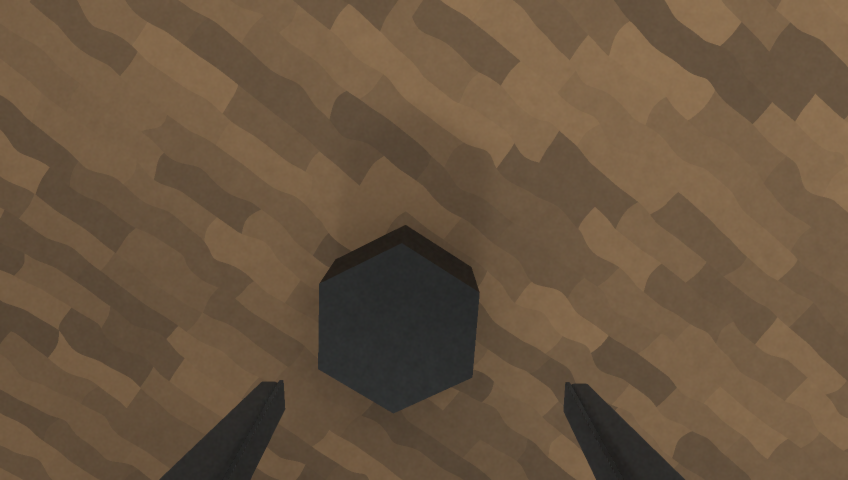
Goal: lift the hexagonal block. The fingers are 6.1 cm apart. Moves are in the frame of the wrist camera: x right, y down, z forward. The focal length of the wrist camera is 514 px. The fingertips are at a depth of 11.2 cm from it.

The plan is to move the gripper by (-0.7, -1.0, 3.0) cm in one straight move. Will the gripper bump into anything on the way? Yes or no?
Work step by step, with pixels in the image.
Path of the gripper's tip: (424, 395) to (398, 326)
Height above the table: 6.5 cm to 3.4 cm
Nothing is in the way.
Answer: No

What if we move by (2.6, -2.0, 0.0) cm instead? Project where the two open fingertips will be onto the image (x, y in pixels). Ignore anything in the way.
(404, 303) and (683, 305)

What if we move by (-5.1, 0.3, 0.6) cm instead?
(68, 402) and (334, 403)
